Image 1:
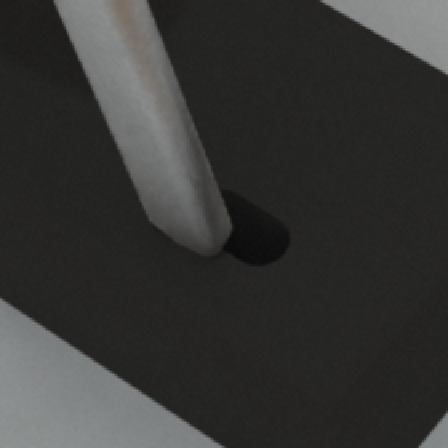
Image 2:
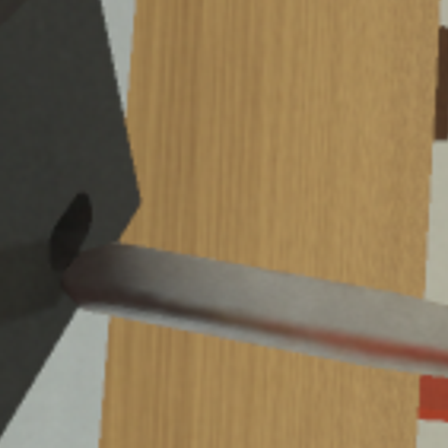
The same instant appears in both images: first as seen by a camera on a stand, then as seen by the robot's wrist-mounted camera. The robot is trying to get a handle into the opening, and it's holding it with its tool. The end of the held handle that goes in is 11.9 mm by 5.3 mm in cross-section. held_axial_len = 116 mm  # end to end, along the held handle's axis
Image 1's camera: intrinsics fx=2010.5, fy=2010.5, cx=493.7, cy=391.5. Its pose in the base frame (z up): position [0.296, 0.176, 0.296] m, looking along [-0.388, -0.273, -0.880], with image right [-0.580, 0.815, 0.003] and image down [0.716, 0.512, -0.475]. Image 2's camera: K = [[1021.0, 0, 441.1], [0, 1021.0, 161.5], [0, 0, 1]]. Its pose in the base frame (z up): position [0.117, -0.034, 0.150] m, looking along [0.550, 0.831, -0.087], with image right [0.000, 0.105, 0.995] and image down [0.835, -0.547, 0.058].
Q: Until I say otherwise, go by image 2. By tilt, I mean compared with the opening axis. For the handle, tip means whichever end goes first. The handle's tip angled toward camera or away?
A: away
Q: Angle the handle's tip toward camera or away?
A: toward
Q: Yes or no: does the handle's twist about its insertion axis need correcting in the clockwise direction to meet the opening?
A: Yes
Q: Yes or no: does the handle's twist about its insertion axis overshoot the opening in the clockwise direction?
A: No
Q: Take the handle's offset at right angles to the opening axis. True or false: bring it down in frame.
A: False
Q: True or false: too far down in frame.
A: True
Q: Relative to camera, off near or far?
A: Far
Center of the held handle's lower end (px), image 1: [197, 240]
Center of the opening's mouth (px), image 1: [239, 227]
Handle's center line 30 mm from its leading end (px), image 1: [129, 74]
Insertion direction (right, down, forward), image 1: [0.00, 0.47, 0.88]
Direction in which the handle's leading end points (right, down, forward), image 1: [0.13, 0.55, 0.83]
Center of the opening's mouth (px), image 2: [71, 231]
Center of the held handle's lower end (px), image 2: [75, 270]
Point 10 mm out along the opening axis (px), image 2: [141, 236]
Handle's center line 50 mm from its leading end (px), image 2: [420, 336]
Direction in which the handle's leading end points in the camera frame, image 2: [-0.97, -0.15, 0.22]
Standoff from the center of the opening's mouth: 0.7 mm
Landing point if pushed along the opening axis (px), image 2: [70, 270]
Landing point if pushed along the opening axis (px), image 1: [198, 243]
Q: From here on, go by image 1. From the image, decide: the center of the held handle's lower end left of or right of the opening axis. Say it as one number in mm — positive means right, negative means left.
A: -5.3
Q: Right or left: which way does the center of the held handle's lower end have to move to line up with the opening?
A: Right
